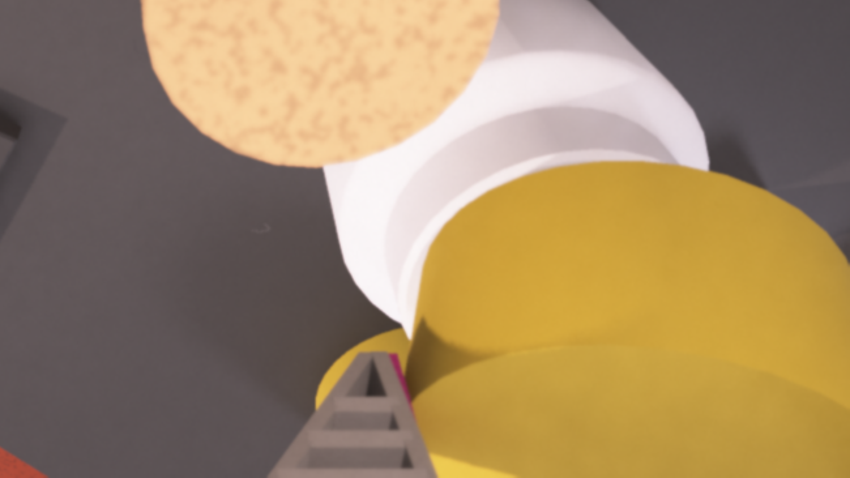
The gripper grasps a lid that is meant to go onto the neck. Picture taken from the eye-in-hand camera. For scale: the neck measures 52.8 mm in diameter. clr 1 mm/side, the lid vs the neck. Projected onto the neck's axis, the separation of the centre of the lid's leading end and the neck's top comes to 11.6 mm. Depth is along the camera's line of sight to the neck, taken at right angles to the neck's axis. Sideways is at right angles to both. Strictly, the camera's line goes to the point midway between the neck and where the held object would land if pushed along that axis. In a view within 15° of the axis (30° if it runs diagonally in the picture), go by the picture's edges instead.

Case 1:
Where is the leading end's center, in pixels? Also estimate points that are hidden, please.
[619, 306]

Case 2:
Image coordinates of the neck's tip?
[559, 286]

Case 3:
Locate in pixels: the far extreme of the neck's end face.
[610, 374]

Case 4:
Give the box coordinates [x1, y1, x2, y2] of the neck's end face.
[405, 160, 718, 390]

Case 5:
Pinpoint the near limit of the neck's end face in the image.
[499, 183]

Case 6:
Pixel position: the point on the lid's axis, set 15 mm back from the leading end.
[624, 392]

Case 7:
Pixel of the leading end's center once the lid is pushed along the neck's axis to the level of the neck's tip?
[588, 255]

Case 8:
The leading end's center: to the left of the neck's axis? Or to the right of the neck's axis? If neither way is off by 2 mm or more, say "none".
Right

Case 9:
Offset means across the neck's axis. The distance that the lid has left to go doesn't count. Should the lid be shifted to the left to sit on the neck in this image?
Yes

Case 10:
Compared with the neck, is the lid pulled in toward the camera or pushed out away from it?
Pulled in

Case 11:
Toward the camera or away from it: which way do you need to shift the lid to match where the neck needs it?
Away

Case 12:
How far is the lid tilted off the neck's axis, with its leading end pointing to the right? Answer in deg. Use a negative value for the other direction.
20
